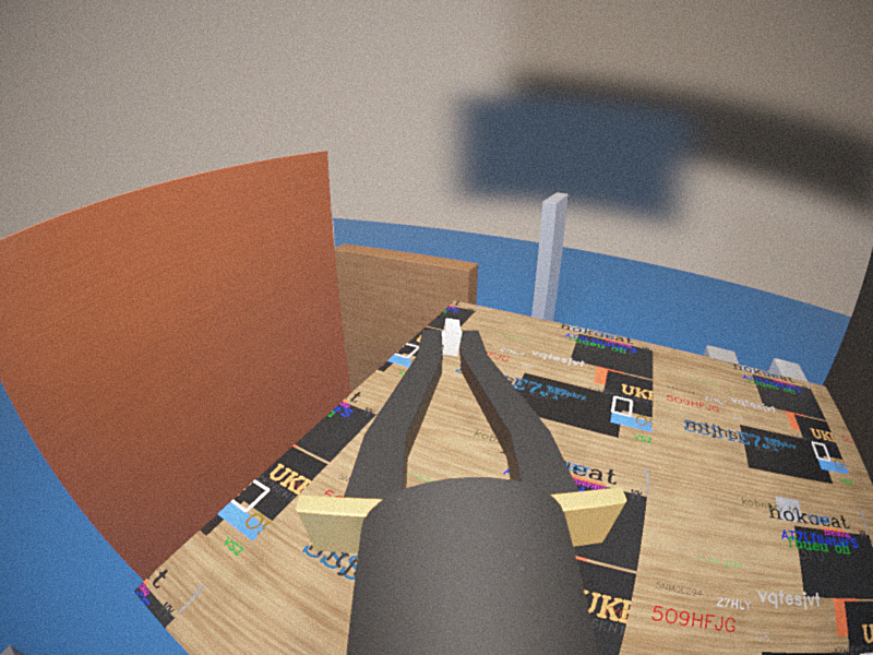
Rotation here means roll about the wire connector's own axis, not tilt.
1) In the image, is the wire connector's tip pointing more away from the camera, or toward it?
away
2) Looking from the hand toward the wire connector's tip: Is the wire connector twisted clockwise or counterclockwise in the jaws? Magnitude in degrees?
clockwise, 9°
